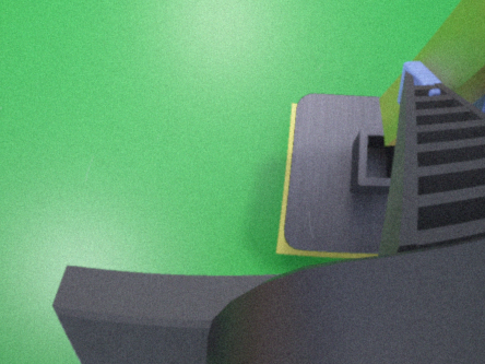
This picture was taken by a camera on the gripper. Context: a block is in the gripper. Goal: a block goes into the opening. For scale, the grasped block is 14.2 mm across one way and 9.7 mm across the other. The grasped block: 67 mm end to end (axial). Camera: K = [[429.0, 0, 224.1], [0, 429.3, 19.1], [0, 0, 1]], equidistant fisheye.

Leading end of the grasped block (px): (397, 121)
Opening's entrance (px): (382, 156)
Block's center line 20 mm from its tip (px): (425, 96)
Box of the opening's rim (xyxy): [365, 134, 397, 178]
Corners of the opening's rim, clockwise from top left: (367, 134), (397, 135), (396, 178), (365, 177)
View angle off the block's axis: 28 degrees
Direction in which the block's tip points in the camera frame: [0.00, 0.51, 0.86]
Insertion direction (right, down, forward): [0.13, 0.52, 0.85]
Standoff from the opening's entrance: 29.6 mm
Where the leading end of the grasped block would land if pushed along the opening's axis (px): (377, 146)
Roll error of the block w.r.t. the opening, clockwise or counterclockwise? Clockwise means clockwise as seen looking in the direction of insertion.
Counterclockwise
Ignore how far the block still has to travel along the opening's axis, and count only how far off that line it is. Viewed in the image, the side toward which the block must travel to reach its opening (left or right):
Right
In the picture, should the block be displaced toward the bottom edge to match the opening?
Yes
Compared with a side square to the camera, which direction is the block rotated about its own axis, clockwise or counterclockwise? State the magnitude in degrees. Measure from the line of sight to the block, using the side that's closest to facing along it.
34 degrees clockwise
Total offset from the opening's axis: 3.8 mm
